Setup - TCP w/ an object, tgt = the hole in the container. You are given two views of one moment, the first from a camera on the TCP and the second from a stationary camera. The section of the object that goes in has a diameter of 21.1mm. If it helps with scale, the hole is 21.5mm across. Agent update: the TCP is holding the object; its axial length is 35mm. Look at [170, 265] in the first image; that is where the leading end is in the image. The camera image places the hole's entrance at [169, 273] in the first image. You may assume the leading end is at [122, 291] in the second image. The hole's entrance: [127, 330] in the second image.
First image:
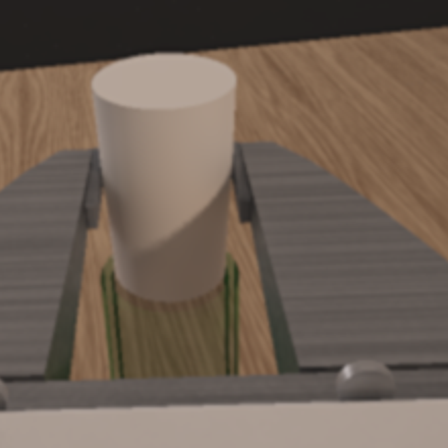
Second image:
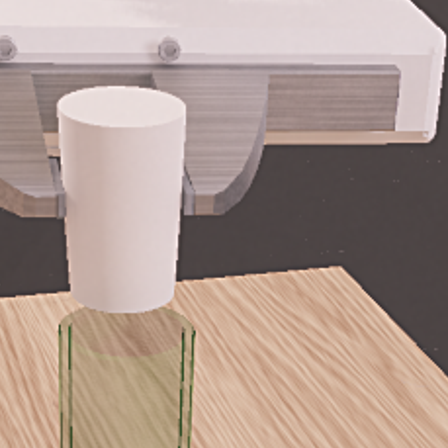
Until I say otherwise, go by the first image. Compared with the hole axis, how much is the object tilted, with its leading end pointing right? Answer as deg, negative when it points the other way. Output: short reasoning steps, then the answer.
Leading end at [170, 265]
30 mm back along its center line: [164, 109]
If it were straight, that would be at [162, 109]
The difference has a component of 2.3 px right
At about 6.34 px/mm, that's 2.3 / 6.34 = 0.4 mm
Its rear end leans asin(0.4 / 30) = 1° that way, so its leading end points left
Final answer: -1
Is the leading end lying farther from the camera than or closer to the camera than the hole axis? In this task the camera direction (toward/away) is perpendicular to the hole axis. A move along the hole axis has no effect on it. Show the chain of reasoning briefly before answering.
The first image: leading end at [170, 265], hole at [169, 273]
The second image: leading end at [122, 291], hole at [127, 330]
Let g be the gap along the axis, d the offset away from the first image's camera, and s the offset to the right in the first image
s ≈ 0.2 mm
In the first image it looks 1.2 mm out along the axis: 0.8 g + 0.6 d = 1.2
In the second image it looks 7.3 mm out along the axis: 0.9 g - 0.44 d - 0.07 s = 7.3
Solving: g = 5.5 mm, d = -5.3 mm
Final answer: Closer
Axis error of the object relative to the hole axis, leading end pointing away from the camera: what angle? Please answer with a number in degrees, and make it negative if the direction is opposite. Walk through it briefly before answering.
Leading end at [170, 265]
30 mm back along its center line: [164, 109]
If it were straight, that would be at [162, 109]
The difference has a component of 0.0 px farther from the camera
At about 2.66 px/mm, that's 0.0 / 2.66 = 0.0 mm
Its rear end leans asin(0.0 / 30) = 0° that way
Final answer: 0
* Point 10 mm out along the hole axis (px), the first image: [167, 227]
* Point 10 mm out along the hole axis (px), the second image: [127, 281]
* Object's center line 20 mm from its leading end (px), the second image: [122, 189]
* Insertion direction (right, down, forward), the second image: [-0.07, 0.85, 0.53]
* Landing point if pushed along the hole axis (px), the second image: [122, 318]
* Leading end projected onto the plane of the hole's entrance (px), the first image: [171, 291]
